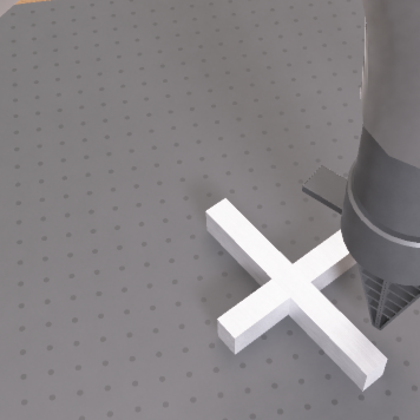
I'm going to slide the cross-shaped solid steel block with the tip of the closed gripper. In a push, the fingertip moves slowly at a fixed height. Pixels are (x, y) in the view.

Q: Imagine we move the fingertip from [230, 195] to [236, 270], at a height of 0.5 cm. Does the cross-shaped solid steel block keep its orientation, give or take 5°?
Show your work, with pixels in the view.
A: In the view, it goes mostly down.
The center of mass is at [290, 289]. Projected to the push's height, it's at [289, 294].
The push's line passes left of the center of mass.
Pushing down, left of the center of mass, turns it counterclockwise.
Answer: No.
